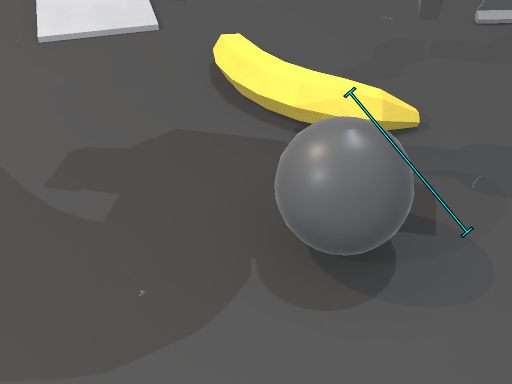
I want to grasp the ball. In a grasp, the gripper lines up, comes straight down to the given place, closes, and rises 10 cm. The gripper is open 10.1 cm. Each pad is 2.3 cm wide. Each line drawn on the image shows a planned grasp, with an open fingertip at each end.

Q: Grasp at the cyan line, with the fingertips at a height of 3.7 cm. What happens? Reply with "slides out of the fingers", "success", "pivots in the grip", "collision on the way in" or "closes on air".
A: slides out of the fingers
